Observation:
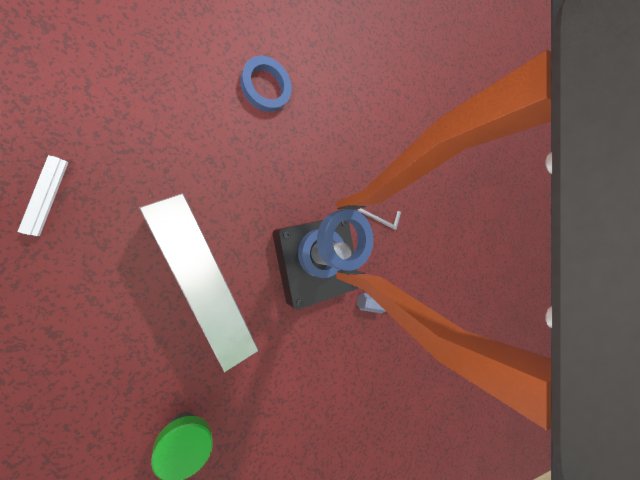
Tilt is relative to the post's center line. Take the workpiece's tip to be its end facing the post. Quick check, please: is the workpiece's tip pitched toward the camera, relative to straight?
Yes

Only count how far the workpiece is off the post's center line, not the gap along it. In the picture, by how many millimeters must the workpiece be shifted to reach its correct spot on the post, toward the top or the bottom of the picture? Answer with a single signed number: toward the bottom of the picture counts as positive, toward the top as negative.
+10 mm

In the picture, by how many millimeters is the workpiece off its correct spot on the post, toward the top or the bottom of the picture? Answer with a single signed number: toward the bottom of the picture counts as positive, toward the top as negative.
-10 mm

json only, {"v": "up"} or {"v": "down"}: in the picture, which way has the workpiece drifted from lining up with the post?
{"v": "up"}

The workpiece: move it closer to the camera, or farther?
Farther
